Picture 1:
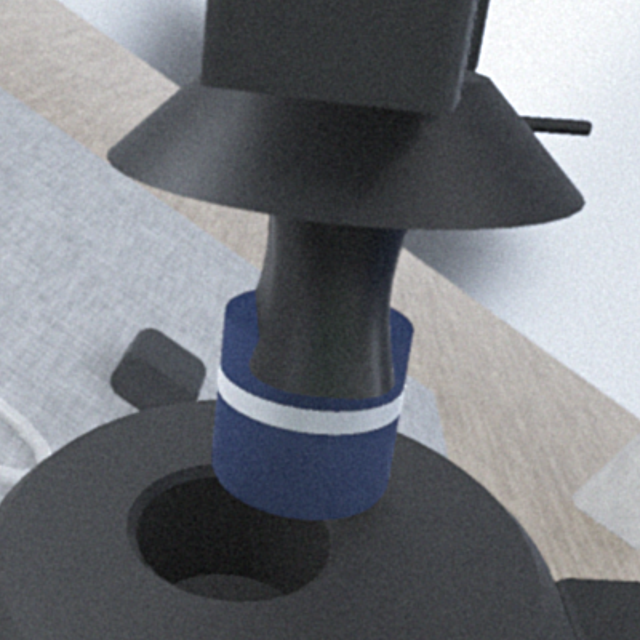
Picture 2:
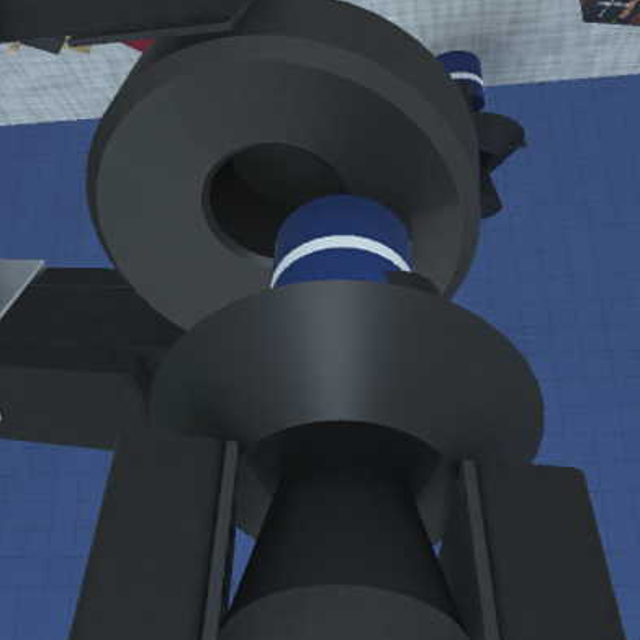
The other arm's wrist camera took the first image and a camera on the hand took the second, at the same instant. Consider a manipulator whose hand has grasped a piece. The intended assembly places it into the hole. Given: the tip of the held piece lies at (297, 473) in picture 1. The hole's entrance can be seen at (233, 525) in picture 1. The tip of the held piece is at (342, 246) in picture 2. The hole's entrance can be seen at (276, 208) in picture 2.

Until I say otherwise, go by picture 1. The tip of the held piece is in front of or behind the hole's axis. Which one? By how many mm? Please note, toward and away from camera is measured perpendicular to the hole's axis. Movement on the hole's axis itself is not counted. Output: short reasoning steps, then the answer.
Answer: Picture 1: tip at (297, 473), hole at (233, 525)
Picture 2: tip at (342, 246), hole at (276, 208)
Let g be the gap along the axis, d the offset away from picture 1's camera, and s the offset to the right in picture 1
s ≈ 6.2 mm
In picture 1 it looks 6.1 mm out along the axis: 0.78 g + 0.62 d - 0.03 s = 6.1
In picture 2 it looks 10.4 mm across the axis (right is positive): 0.93 d + 0.36 s = 10.4
Solving: g = 1.1 mm, d = 8.8 mm
So: Behind, 8.8 mm
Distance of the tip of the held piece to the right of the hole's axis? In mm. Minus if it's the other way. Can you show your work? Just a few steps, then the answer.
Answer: Tip at (297, 473), hole at (233, 525)
Gap along the axis ≈ 1.0 mm
Pushed straight in, it lands at (297, 481)
Its miss has a component of 59.4 px to the right
Scale that way ≈ 9.6 px/mm
Offset = 59.4 / 9.6 = 6.2 mm
So: 6.2
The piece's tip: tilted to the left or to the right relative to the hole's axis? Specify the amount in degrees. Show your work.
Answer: Tip at (297, 473)
30 mm back along its center line: (333, 201)
If it were straight, that would be at (326, 209)
The difference has a component of 7.5 px to the right
At about 10.66 px/mm, that's 7.5 / 10.66 = 0.7 mm
Its back end leans asin(0.7 / 30) = 1° that way, so its tip points to the left
So: Left, 1°
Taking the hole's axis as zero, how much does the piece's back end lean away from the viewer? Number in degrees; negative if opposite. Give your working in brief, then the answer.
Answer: If it were straight, the piece would be seen about 55° from end-on
It's seen about 61° from end-on
Its back end leans 61 - 55 = 6° away from the viewer, so its tip points toward the viewer
So: 6
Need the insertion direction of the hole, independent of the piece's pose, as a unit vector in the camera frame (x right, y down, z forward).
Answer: [-0.03, 0.89, 0.45]
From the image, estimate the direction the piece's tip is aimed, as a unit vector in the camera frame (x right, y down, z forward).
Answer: [-0.06, 0.93, 0.37]
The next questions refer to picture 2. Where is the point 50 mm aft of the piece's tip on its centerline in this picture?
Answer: (343, 561)
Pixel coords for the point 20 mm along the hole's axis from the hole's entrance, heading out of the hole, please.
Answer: (251, 301)
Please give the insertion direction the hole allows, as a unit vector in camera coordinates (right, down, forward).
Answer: [0.17, -0.56, 0.81]
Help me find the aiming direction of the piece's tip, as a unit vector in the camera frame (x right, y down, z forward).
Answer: [0.07, -0.58, 0.81]
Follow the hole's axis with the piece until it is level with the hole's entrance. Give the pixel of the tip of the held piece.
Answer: (343, 242)
